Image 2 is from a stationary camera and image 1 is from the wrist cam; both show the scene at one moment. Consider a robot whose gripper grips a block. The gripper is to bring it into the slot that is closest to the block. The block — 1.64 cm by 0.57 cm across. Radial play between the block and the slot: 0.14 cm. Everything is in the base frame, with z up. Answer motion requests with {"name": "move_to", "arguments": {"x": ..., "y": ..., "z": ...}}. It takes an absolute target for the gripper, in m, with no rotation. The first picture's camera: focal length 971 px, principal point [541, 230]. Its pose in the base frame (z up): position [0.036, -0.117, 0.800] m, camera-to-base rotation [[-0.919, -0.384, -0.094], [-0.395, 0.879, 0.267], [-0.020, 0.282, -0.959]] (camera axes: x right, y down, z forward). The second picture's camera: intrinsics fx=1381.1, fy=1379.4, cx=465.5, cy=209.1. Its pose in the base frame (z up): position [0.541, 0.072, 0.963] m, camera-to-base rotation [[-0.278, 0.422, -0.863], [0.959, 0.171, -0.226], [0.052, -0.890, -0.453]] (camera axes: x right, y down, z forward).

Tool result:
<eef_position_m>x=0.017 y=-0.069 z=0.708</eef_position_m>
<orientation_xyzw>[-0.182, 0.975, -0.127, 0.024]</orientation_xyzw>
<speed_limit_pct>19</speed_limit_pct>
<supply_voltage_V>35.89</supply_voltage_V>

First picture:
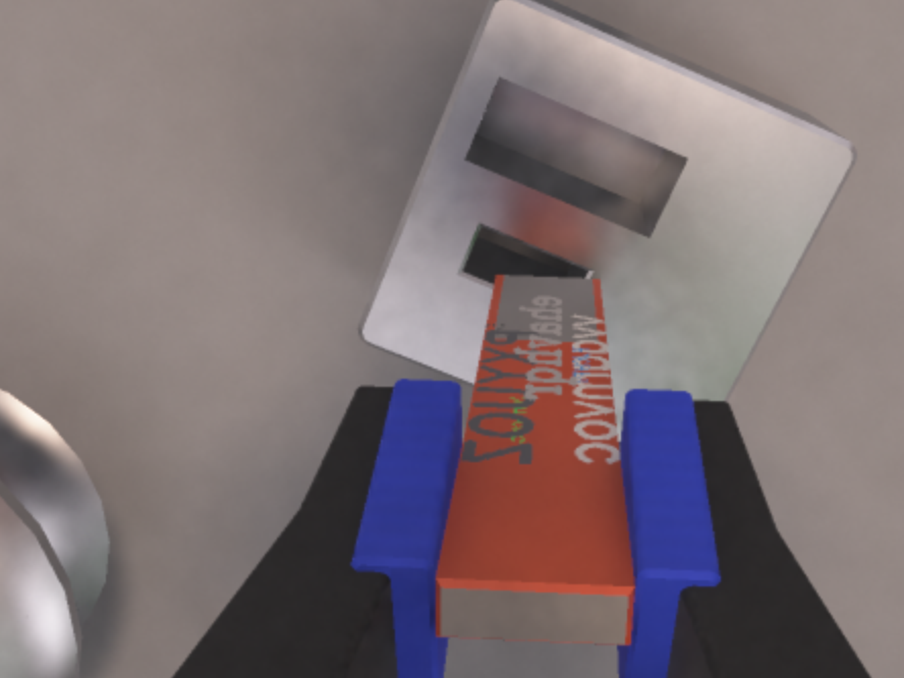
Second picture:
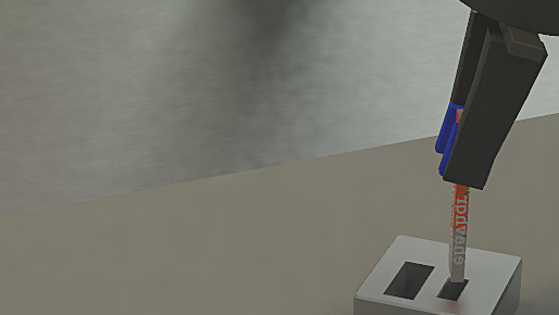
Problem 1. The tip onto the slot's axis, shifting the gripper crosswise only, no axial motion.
{"name": "move_to", "arguments": {"x": 0.021, "y": -0.069, "z": 0.708}}
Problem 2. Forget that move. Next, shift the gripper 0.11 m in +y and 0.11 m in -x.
{"name": "move_to", "arguments": {"x": -0.093, "y": 0.041, "z": 0.708}}
